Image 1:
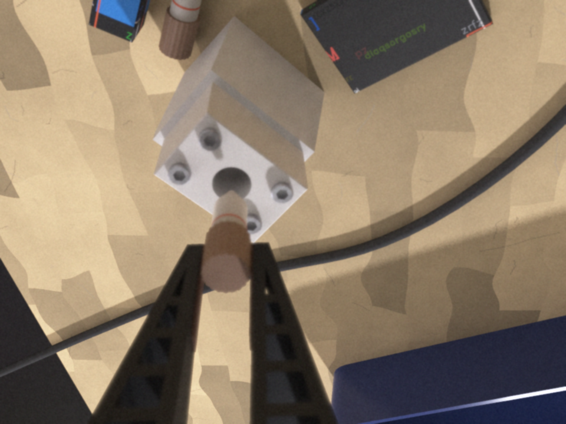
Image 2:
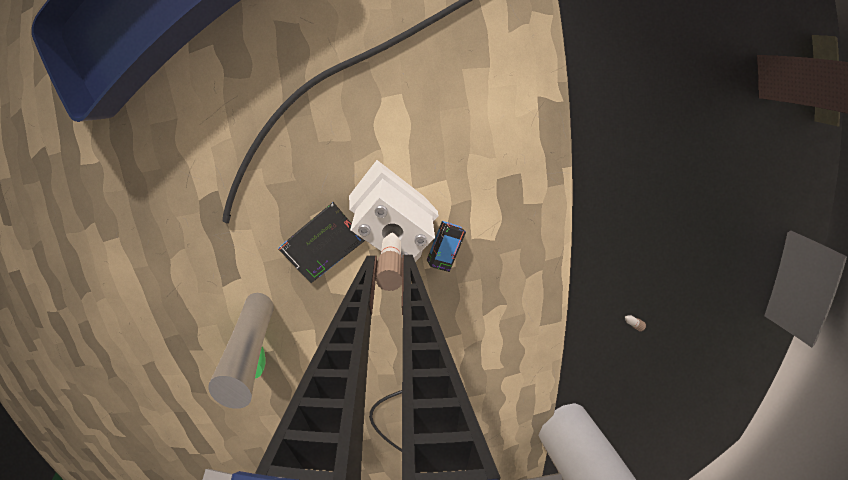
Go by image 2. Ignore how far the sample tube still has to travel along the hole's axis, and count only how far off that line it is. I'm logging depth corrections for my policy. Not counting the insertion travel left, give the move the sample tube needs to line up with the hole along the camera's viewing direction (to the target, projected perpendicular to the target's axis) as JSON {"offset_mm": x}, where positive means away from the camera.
{"offset_mm": 1.1}
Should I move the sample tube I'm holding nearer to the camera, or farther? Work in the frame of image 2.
I should move it farther.
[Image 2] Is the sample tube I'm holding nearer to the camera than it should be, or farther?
It's nearer than it should be.
